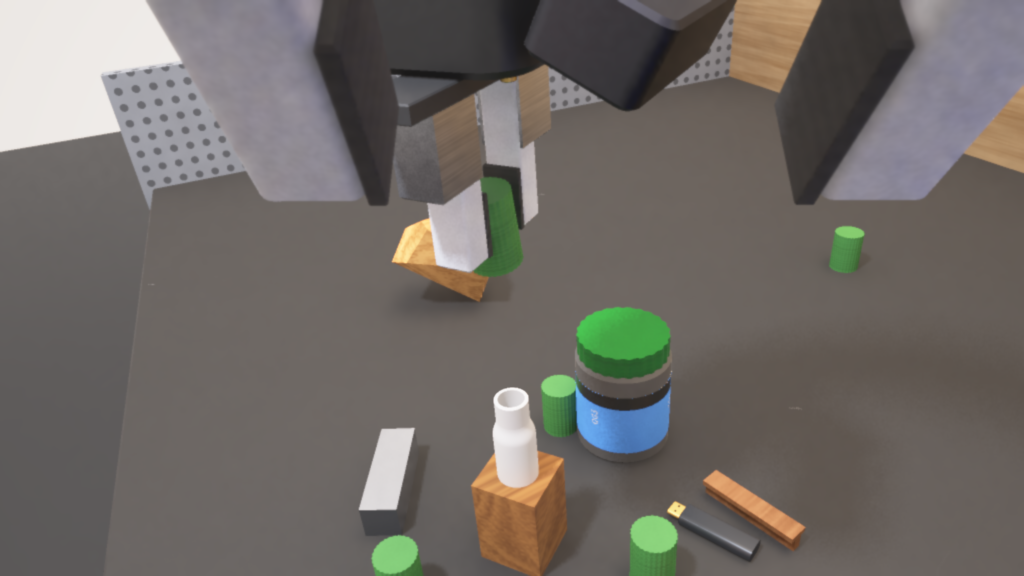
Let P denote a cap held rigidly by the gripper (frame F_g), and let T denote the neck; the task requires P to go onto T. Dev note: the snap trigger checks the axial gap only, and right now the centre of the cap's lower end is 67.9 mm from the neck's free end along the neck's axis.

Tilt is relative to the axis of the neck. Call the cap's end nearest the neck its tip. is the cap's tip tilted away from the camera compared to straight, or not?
yes
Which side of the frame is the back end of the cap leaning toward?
Left
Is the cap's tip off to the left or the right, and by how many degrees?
The right, 5°
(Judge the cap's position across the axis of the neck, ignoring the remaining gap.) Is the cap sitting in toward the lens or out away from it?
in
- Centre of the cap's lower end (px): (496, 260)
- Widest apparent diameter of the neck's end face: 34 px
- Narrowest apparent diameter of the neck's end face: 22 px
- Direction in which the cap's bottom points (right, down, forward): [0.16, 0.79, 0.59]
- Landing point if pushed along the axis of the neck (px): (510, 401)
